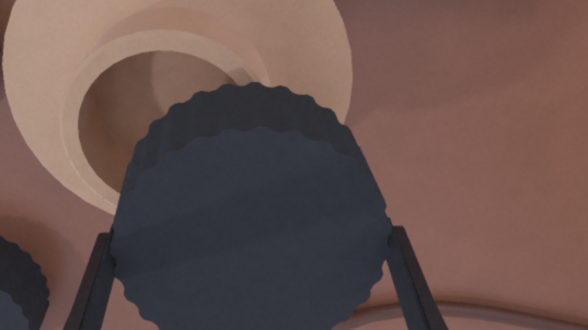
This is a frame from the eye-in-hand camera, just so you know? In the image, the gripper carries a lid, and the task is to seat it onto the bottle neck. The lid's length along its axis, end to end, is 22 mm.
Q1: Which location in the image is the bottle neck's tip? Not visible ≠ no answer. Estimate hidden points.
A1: [167, 133]
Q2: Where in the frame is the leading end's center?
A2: [246, 192]
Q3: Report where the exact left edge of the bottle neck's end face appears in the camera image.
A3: [62, 123]
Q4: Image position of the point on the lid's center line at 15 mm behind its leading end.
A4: [250, 230]
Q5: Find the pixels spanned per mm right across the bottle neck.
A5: 4.1
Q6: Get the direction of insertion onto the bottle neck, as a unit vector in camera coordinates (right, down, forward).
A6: [-0.01, -0.37, 0.93]
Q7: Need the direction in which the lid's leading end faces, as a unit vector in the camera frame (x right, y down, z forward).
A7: [-0.06, -0.37, 0.93]
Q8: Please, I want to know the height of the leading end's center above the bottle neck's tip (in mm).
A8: 4.5 mm
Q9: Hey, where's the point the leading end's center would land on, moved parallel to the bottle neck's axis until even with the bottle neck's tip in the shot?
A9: [246, 182]
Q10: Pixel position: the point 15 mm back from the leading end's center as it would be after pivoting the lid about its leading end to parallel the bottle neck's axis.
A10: [247, 230]
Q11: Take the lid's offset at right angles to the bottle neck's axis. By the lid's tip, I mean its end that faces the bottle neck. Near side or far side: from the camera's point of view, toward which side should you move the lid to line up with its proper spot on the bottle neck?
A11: Near side
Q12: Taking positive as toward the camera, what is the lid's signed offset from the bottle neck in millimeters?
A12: -12.1 mm
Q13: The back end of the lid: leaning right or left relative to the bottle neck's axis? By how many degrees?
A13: right, 3°
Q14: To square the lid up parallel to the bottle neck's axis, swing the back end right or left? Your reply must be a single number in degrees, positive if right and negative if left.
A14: -3
